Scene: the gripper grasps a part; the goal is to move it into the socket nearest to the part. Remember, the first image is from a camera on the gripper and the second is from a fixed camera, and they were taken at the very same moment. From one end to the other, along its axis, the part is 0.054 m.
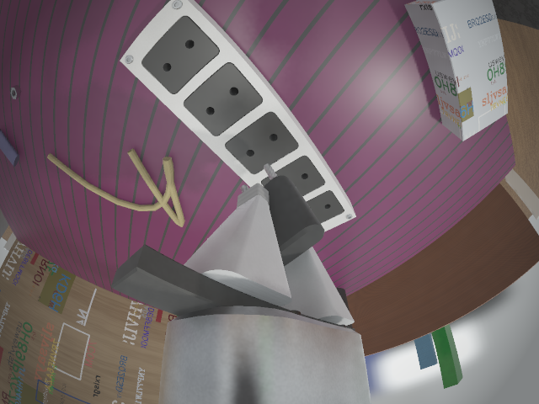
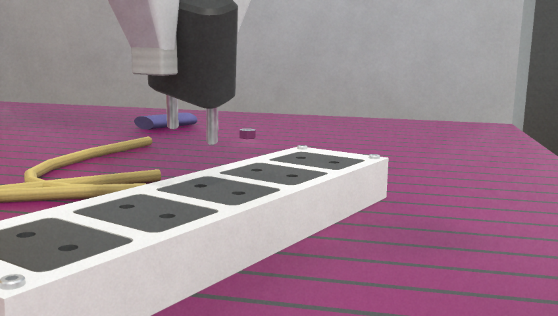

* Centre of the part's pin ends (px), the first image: (255, 176)
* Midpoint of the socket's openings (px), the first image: (261, 145)
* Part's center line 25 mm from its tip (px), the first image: (270, 206)
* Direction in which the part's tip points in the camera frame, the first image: [-0.37, -0.69, 0.62]
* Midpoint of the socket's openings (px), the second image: (219, 189)
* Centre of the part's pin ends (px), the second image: (192, 134)
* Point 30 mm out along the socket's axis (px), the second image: (219, 112)
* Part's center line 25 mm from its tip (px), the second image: (191, 74)
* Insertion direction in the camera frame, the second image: [-0.02, 0.98, 0.19]
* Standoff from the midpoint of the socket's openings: 21 mm
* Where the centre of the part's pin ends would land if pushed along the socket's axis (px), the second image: (192, 188)
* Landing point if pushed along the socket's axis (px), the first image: (256, 158)

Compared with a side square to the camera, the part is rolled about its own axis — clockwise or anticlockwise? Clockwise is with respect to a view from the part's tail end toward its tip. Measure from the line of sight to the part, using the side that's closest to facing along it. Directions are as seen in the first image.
Anticlockwise

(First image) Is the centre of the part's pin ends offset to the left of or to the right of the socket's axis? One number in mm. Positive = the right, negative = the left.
-3

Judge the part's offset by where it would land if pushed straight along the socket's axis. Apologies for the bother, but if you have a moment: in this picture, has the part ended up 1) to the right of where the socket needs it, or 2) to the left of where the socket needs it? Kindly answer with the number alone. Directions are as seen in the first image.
2

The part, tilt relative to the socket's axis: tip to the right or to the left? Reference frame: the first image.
Left

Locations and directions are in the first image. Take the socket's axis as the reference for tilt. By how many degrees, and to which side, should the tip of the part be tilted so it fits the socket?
21° to the right

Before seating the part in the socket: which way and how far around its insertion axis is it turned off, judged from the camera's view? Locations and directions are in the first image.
counterclockwise 2°

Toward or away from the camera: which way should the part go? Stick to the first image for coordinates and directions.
Toward the camera

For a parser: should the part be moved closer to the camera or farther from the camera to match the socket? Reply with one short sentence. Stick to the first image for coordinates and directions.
It should be moved closer to the camera.

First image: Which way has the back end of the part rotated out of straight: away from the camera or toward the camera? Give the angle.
Away from the camera, 3°

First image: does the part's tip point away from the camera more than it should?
no
